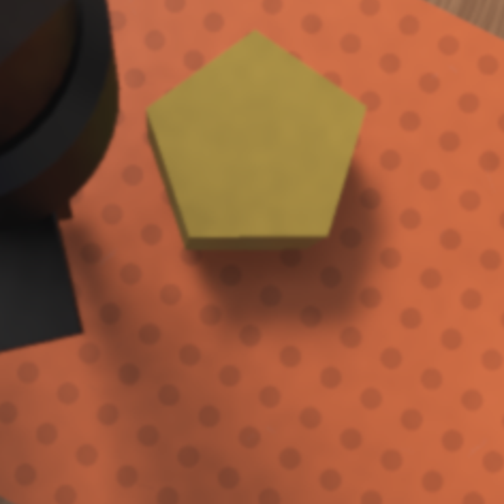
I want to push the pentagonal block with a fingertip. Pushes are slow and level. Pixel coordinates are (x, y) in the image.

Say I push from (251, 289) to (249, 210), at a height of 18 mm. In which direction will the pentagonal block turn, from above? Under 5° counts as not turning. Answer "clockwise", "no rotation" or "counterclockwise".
no rotation
